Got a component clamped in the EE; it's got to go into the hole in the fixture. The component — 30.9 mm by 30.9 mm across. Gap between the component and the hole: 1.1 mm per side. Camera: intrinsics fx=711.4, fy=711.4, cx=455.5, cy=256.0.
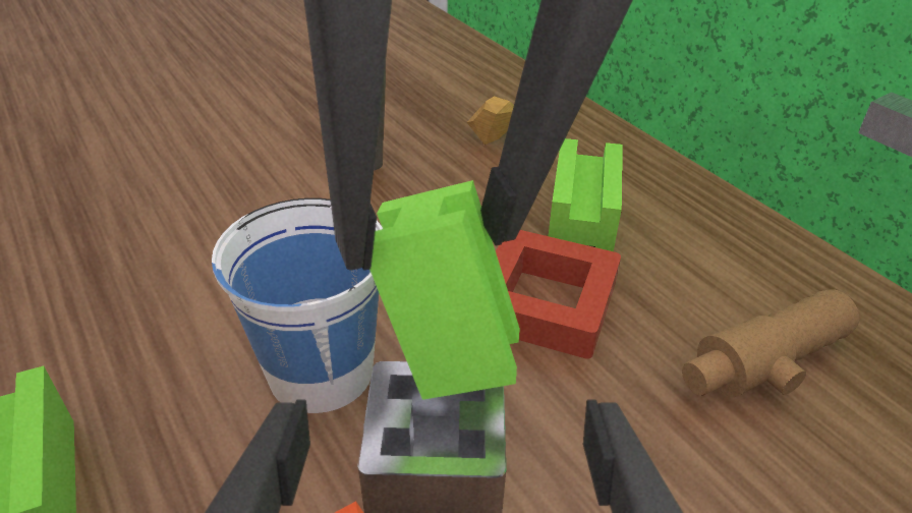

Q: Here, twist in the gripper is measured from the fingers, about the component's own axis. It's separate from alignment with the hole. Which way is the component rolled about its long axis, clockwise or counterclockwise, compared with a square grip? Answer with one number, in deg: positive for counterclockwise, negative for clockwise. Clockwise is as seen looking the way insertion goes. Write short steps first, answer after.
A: Across its bottom, its midline runs from (429, 370) to (517, 354)
Square in the fingers, that would run from (432, 384) to (512, 341)
So it's rolled about 32° clockwise
Answer: -32

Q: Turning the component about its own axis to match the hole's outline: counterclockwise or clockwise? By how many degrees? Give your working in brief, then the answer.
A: Across its bottom, its midline runs from (429, 370) to (517, 354)
Matched to the hole, that would run from (429, 372) to (517, 352)
So it's rolled about 4° clockwise
Answer: Counterclockwise, 4 degrees

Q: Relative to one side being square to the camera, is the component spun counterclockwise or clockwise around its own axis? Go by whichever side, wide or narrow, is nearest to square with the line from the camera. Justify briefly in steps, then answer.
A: Across its bottom, its midline runs from (429, 370) to (517, 354)
Square to the camera, that would run from (429, 378) to (516, 346)
So it's rolled about 17° clockwise
Answer: Clockwise

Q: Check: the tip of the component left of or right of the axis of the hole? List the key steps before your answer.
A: Bottom at (473, 362), hole at (435, 414)
Gap along the axis ≈ 11.8 mm
Pushed straight in, it lands at (472, 385)
Its miss has a component of 36.6 px right
Scale that way ≈ 2.96 px/mm
Offset = 36.6 / 2.96 = 12.4 mm
Answer: Right

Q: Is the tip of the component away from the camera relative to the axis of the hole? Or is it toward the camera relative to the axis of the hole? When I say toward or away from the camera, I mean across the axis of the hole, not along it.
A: Away

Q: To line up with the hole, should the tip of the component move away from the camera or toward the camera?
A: Toward

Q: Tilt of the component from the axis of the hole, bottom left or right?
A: Right

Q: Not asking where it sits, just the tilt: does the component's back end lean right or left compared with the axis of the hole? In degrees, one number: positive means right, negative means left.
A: -18

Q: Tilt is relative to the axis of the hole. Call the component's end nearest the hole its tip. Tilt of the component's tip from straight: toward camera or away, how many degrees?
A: Toward, 14°

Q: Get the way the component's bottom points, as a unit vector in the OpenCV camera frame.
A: [0.29, 0.86, 0.42]

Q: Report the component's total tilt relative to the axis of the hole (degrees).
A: 22 degrees
